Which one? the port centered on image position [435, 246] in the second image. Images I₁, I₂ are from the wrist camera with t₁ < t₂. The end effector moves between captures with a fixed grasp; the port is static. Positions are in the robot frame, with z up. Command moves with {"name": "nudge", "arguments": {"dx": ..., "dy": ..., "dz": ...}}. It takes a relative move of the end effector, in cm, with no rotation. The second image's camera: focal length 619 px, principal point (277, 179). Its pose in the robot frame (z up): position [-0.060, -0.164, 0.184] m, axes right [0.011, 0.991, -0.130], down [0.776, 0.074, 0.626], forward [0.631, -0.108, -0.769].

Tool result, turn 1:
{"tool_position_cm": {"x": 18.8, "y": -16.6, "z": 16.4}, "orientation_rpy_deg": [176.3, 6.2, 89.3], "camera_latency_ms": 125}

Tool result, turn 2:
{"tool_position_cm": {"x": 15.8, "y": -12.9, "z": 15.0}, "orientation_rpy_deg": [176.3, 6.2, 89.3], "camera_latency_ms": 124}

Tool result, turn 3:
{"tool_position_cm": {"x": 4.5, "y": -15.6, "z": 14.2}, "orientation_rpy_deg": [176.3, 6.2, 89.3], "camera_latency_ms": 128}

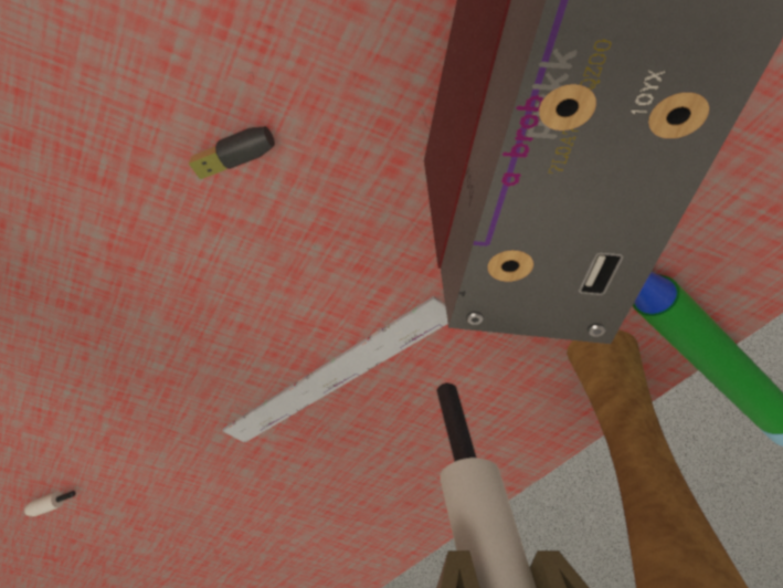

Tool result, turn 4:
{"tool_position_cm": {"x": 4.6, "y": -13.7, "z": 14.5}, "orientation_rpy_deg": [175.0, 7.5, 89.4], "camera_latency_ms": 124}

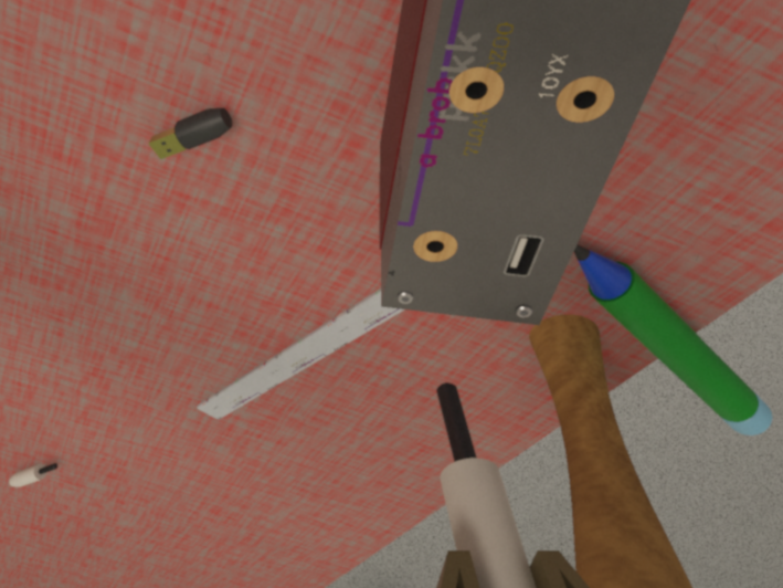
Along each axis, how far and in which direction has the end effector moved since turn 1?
{"x": -14.2, "y": 2.9, "z": -1.9}

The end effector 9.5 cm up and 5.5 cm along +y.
{"name": "nudge", "arguments": {"dx": 0.0, "dy": 5.5, "dz": 9.5}}

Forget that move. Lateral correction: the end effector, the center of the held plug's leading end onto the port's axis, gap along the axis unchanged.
{"name": "nudge", "arguments": {"dx": -0.2, "dy": 0.0, "dz": 0.0}}
